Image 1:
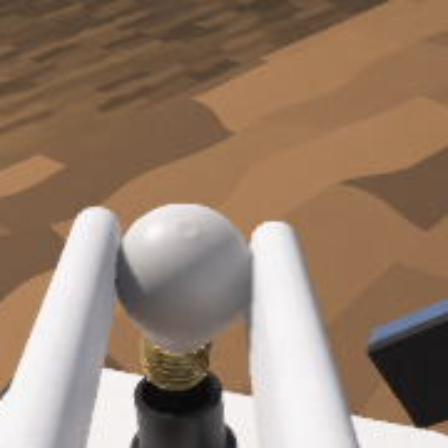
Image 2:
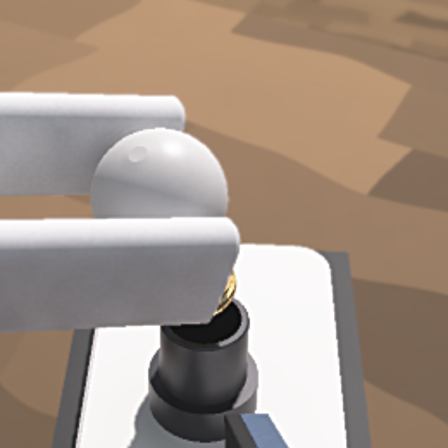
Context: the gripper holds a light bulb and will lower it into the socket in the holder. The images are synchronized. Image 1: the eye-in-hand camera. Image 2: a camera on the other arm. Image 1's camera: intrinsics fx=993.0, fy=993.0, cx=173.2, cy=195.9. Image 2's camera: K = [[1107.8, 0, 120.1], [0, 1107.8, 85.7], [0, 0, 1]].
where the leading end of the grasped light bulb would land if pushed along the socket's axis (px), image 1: (177, 390)
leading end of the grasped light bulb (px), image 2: (204, 289)
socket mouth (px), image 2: (204, 317)
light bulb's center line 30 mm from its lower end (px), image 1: (185, 253)
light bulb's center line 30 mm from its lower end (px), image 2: (149, 177)
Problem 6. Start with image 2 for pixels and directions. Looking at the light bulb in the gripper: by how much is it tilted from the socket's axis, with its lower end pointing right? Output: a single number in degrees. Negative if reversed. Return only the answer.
16
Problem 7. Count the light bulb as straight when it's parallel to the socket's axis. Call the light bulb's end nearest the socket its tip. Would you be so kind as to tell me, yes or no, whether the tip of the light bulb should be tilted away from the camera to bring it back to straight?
No
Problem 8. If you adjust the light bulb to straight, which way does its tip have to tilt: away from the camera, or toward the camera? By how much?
Toward the camera, 14 degrees
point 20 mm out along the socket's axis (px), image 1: (168, 294)
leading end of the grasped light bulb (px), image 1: (174, 361)
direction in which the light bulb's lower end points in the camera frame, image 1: [-0.05, 0.66, 0.75]
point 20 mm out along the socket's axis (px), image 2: (206, 224)
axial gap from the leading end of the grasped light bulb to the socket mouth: 6.3 mm
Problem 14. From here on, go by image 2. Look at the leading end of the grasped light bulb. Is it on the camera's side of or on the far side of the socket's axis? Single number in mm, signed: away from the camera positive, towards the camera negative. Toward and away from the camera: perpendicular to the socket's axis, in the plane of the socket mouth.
0.0
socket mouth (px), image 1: (177, 390)
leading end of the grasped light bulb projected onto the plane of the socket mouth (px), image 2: (203, 317)
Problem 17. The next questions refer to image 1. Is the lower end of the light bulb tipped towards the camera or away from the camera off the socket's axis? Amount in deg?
away, 21°
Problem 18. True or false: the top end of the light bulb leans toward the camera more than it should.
True
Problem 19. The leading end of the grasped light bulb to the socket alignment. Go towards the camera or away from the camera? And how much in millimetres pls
away, 0.1 mm
